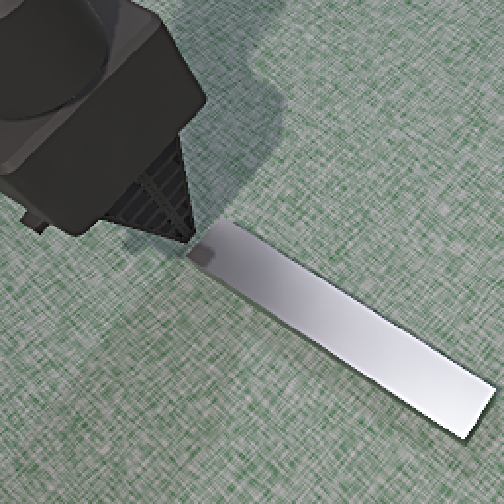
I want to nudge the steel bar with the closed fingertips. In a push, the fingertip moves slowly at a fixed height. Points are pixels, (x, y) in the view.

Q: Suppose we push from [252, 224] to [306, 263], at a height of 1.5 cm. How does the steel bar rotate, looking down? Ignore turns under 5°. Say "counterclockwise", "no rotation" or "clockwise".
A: no rotation
